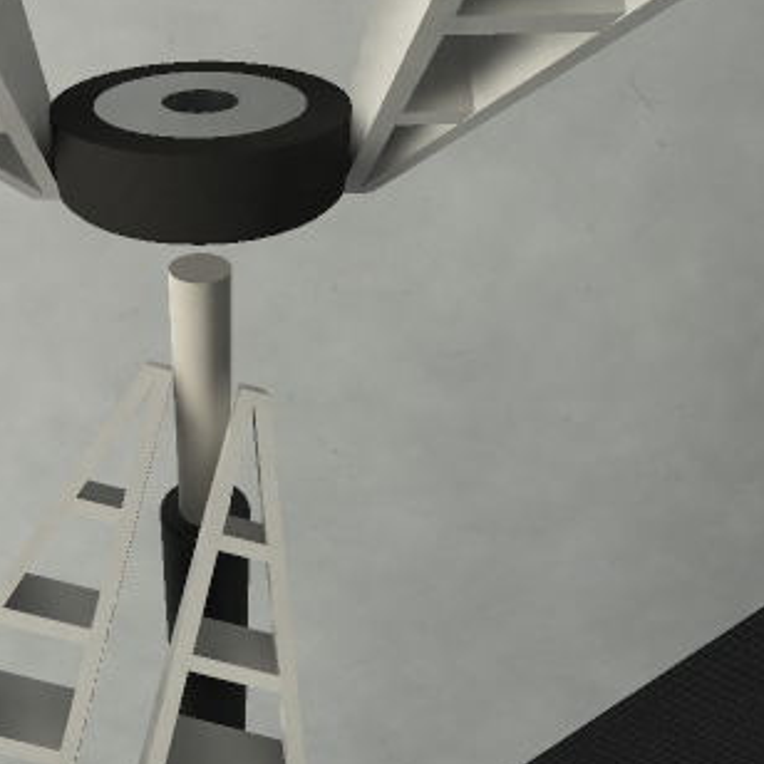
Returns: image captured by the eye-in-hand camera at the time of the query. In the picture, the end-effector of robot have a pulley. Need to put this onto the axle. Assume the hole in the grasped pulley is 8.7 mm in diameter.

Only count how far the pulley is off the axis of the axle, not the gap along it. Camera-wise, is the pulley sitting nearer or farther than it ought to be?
nearer

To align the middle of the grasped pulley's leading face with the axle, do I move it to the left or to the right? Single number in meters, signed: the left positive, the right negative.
0.0004

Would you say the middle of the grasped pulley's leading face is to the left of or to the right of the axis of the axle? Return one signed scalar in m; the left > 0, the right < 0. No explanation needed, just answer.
-0.0004

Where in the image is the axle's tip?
[200, 267]

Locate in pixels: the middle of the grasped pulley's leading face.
[201, 183]

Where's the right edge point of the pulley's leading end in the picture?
[342, 180]

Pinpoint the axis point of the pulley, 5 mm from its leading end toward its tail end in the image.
[200, 143]

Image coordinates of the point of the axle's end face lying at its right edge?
[231, 267]

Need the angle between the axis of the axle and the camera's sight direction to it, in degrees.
61°

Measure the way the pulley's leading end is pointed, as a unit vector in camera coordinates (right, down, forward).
[0.02, 0.84, 0.54]

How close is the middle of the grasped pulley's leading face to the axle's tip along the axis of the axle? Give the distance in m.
0.0128 m

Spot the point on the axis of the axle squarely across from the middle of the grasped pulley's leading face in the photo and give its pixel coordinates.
[198, 175]

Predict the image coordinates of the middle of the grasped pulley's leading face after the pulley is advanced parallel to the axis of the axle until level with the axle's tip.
[203, 277]
